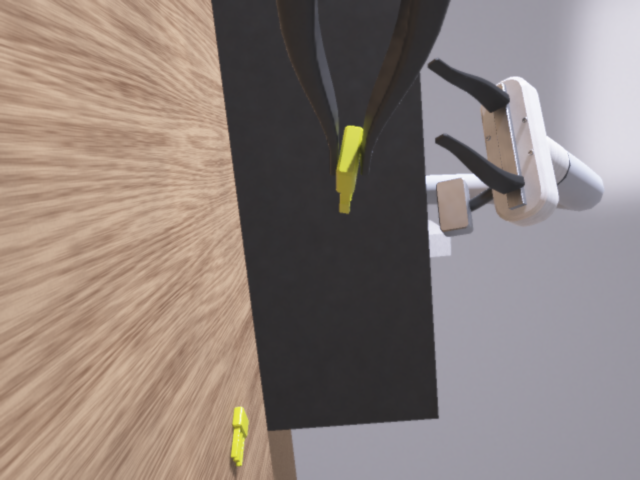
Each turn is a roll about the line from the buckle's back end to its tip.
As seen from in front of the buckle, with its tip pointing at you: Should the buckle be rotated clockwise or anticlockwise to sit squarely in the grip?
clockwise
